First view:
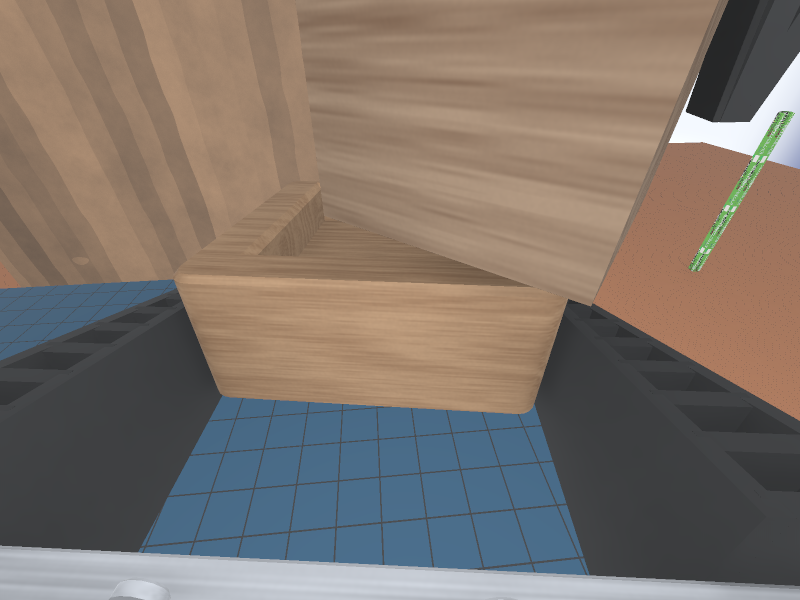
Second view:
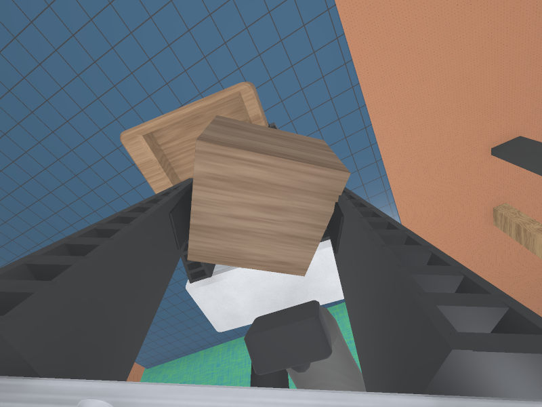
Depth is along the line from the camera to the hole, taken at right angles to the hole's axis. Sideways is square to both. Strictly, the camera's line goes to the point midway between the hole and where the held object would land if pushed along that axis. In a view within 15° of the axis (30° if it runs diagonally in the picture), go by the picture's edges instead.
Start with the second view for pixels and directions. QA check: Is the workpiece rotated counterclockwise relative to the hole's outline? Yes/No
No

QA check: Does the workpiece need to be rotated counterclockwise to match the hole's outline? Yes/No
Yes

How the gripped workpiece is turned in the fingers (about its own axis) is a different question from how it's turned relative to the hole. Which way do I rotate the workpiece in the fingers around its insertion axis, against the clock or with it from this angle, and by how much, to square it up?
Against the clock, 13°

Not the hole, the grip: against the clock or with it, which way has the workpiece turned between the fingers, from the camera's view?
with

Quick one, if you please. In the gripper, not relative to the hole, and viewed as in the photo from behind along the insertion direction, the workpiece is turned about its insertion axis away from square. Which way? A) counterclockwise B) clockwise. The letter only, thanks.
B

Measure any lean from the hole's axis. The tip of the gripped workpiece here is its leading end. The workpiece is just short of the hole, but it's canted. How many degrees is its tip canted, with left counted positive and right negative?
+2°

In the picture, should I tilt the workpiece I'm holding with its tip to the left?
No

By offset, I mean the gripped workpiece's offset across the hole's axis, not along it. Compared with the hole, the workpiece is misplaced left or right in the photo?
Right

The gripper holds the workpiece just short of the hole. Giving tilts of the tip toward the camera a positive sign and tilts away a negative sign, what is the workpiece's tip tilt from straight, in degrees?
+2°

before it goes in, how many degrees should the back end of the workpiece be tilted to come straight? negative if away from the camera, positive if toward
+2°
